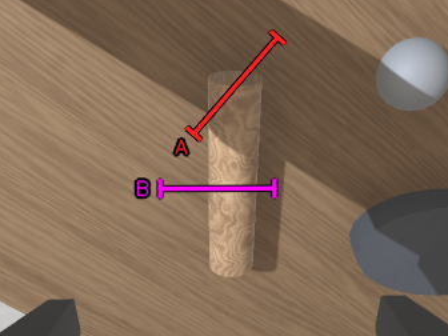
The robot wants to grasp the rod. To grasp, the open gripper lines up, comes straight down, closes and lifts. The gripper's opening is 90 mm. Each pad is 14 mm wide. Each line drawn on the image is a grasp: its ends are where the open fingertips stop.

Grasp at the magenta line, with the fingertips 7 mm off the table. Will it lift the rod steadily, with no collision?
Yes
